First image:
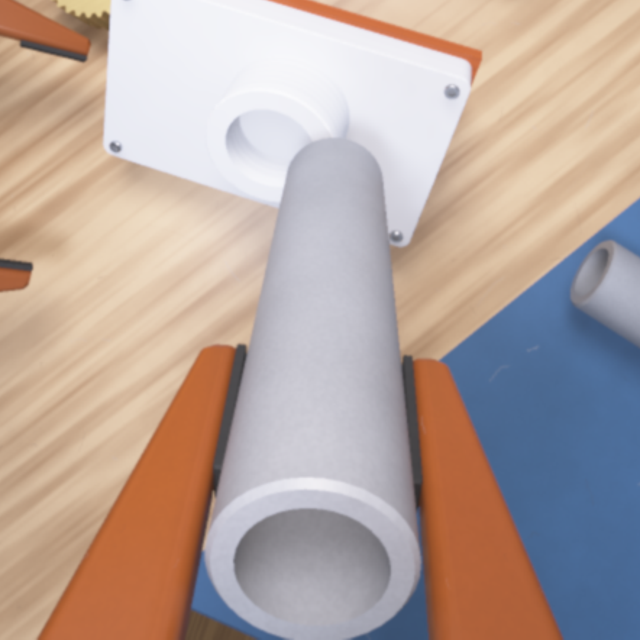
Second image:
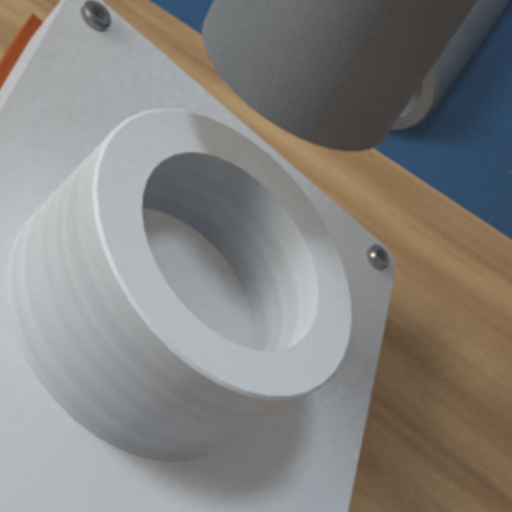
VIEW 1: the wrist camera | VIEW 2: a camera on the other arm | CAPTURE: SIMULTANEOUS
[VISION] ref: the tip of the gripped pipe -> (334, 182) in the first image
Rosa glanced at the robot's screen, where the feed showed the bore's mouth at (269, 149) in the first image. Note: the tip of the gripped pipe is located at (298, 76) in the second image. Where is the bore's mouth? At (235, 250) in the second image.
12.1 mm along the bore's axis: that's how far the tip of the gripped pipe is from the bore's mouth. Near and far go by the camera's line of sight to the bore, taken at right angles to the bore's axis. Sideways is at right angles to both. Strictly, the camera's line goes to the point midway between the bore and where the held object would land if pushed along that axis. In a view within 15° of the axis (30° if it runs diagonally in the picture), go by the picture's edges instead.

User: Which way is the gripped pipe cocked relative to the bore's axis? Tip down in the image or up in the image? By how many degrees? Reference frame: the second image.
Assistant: 16° down

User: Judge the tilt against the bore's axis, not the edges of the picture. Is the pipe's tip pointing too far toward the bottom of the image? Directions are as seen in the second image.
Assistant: Yes

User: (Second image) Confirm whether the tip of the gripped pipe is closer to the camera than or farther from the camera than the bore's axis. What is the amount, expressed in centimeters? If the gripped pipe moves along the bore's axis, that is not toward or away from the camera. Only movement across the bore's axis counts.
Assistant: 2.0 cm farther

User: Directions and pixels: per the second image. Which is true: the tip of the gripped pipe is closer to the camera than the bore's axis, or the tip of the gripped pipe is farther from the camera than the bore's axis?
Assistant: Farther

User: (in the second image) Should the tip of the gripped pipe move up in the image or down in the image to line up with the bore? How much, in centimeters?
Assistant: 1.2 cm down

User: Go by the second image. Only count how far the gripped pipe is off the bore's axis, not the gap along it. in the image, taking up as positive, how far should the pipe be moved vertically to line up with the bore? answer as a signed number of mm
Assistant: -12 mm
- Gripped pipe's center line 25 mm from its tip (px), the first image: (331, 225)
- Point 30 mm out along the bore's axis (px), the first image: (239, 210)
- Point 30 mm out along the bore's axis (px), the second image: (393, 124)
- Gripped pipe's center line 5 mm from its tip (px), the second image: (316, 46)
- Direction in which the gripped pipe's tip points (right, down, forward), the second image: [-0.48, 0.55, 0.69]
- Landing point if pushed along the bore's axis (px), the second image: (244, 125)
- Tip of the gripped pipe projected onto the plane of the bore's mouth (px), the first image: (341, 158)

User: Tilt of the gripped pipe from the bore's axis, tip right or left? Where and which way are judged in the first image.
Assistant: Left
